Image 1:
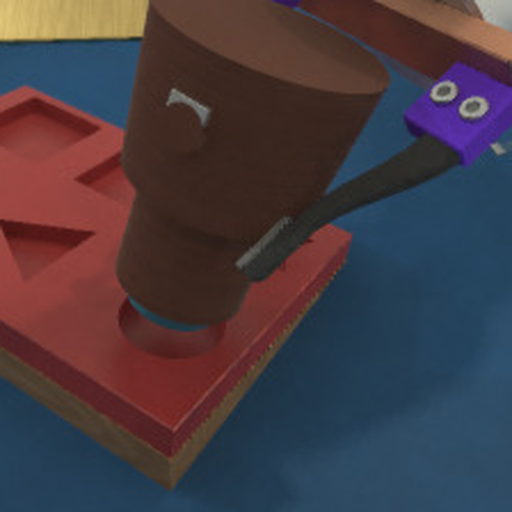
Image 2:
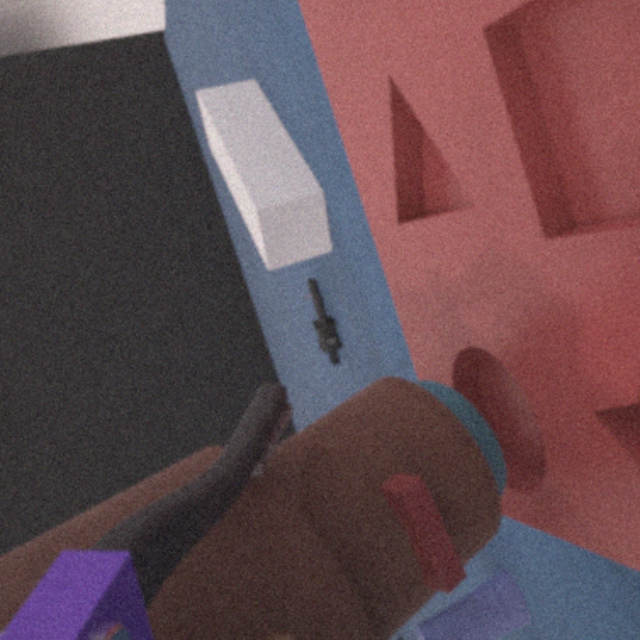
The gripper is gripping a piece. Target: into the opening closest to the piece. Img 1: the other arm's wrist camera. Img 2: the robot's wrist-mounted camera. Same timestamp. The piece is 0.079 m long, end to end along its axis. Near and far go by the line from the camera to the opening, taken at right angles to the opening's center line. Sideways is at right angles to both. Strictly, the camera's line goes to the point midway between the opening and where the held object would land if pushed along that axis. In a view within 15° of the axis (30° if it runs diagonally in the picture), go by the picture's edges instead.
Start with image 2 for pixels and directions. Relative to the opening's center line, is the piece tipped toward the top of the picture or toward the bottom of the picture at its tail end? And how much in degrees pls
Down, 10°
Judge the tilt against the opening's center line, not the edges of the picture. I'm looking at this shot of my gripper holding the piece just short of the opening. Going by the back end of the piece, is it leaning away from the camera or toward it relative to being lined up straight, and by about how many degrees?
Toward the camera, 7°
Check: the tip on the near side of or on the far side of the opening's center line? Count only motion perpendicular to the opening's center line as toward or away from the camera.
Far side
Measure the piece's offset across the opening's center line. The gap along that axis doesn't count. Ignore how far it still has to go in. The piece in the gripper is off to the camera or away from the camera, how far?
Away from the camera, 1.3 mm.
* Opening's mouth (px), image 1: (172, 318)
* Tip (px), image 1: (173, 297)
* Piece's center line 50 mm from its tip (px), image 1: (229, 147)
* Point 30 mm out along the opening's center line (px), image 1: (181, 240)
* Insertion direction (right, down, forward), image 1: [-0.10, 0.74, 0.67]
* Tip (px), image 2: (454, 440)
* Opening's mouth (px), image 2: (495, 420)
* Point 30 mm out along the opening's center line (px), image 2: (365, 488)
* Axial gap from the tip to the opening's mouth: 9.5 mm
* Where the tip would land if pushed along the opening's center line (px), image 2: (492, 420)
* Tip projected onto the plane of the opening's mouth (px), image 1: (170, 321)
